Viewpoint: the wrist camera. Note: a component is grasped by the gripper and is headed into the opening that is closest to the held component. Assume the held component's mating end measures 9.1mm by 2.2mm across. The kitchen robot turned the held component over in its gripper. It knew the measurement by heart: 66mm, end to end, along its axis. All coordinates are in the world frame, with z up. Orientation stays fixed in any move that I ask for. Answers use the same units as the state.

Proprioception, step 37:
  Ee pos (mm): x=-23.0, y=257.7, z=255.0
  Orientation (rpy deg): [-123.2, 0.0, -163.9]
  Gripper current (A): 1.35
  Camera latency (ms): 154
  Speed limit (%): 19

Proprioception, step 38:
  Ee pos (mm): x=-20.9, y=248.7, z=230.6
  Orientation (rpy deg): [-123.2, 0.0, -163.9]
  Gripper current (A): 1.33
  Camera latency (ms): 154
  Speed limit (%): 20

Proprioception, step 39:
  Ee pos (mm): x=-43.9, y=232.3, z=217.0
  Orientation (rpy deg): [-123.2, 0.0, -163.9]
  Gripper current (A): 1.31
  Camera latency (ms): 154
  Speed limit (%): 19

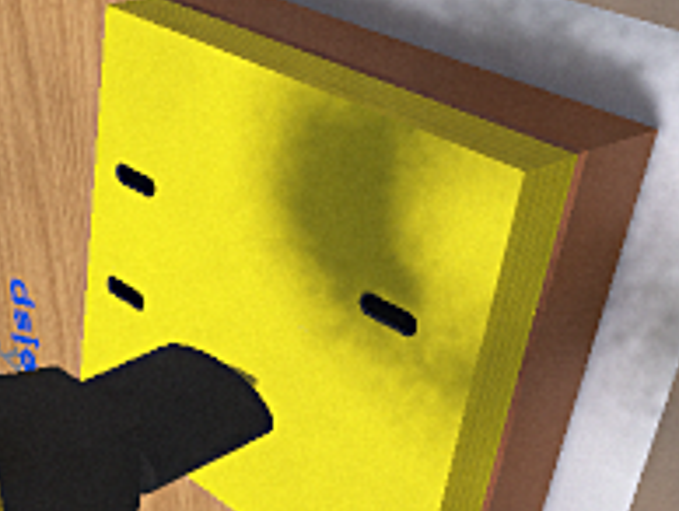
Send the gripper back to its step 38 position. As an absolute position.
x=-20.9, y=248.7, z=230.6
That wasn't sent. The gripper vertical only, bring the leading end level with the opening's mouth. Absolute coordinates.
x=-43.9, y=232.3, z=190.4
